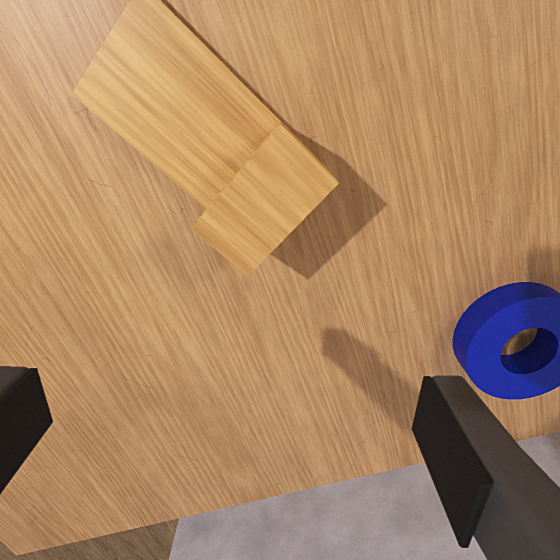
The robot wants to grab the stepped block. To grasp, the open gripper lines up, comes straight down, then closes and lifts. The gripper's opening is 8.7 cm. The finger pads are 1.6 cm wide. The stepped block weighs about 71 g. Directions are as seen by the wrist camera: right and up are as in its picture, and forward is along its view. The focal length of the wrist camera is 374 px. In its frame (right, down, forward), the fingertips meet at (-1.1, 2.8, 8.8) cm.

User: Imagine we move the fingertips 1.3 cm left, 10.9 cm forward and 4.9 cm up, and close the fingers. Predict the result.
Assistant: It slips out as the fingers close.

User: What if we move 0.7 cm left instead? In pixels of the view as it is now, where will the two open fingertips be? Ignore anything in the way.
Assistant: (15, 395) and (385, 402)
